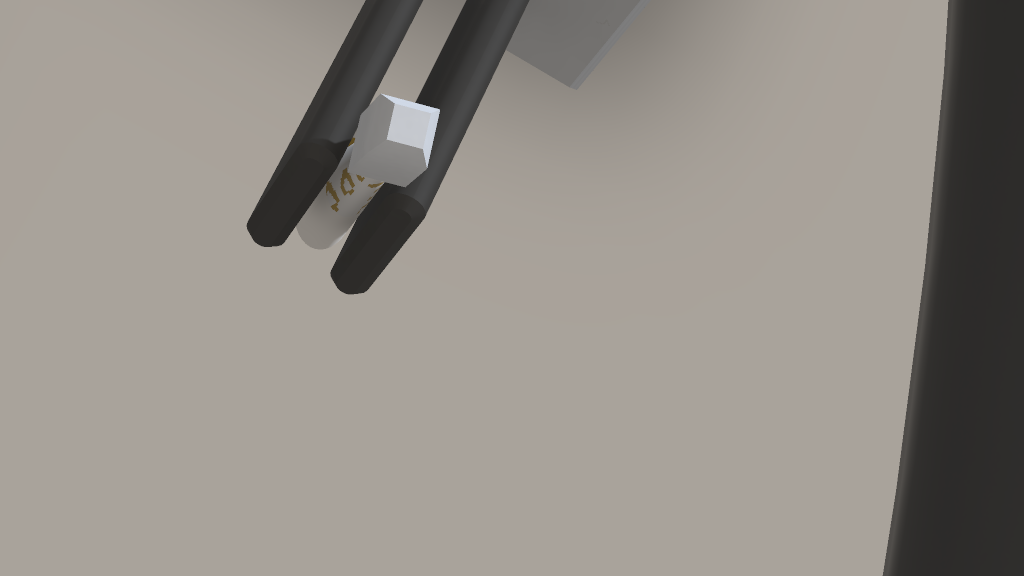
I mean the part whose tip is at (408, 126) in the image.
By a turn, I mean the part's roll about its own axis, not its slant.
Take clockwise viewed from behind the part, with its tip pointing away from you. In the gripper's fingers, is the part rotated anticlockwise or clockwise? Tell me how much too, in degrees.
15.6 deg clockwise
